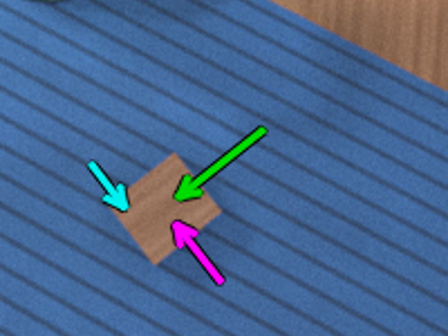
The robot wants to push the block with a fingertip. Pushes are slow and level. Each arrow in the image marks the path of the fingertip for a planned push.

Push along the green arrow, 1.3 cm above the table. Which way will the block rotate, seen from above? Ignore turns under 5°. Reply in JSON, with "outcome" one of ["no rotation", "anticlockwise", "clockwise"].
{"outcome": "no rotation"}
